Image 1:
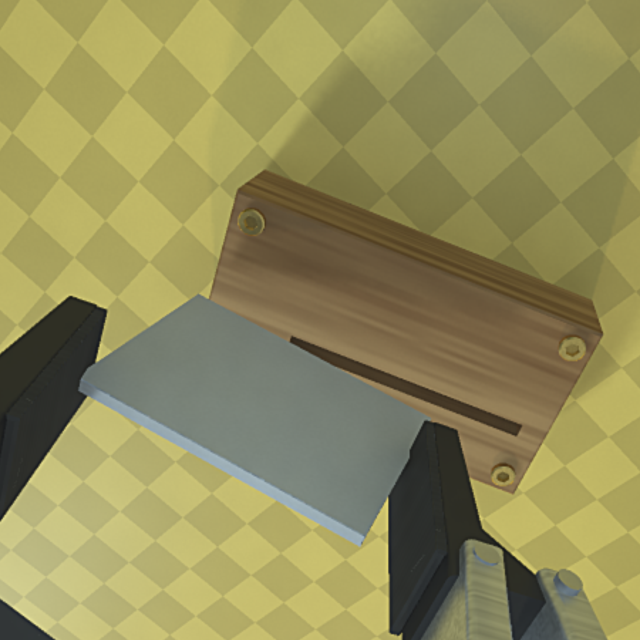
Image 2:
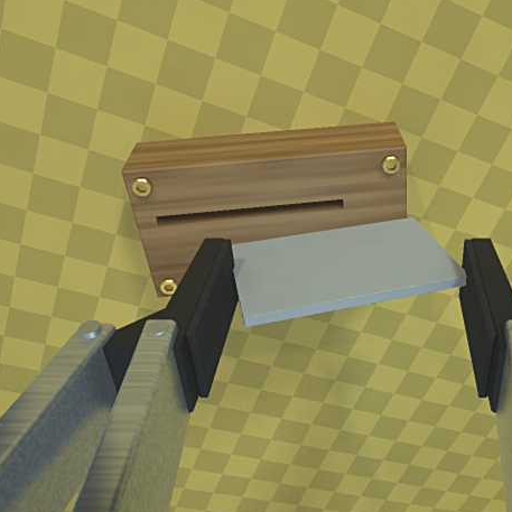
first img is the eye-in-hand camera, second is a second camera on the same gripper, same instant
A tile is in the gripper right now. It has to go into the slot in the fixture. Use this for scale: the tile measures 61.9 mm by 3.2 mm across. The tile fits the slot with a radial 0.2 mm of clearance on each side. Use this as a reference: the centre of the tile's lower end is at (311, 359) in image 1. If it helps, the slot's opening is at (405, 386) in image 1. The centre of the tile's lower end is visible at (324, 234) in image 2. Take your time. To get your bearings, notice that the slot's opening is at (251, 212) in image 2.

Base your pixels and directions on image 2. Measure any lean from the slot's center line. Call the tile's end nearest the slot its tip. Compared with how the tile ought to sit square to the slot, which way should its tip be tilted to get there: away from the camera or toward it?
Toward it
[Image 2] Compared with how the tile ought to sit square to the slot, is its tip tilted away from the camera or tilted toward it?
Away from the camera
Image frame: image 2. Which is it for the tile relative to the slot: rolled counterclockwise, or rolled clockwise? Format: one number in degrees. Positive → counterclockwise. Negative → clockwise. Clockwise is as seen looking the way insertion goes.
-2
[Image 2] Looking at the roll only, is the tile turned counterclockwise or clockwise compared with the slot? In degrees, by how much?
2 degrees clockwise
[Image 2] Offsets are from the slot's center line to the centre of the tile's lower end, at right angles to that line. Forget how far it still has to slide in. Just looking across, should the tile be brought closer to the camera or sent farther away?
closer
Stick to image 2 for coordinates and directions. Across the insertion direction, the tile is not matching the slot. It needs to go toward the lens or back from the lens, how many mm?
Toward the lens, 1.8 mm.
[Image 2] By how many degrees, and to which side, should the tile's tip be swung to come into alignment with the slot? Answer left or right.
10 degrees, right
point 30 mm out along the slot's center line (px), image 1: (391, 449)
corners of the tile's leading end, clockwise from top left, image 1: (198, 293), (431, 417), (426, 427), (196, 304)
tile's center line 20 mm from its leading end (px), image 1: (273, 400)
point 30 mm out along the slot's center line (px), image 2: (247, 261)
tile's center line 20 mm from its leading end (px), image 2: (340, 261)
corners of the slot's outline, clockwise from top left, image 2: (155, 216), (343, 199), (343, 208), (158, 226)
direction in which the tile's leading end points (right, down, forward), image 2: [-0.30, -0.40, 0.86]
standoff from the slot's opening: 12.5 mm
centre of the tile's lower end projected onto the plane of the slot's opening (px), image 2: (322, 216)
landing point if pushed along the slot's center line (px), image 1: (322, 338)
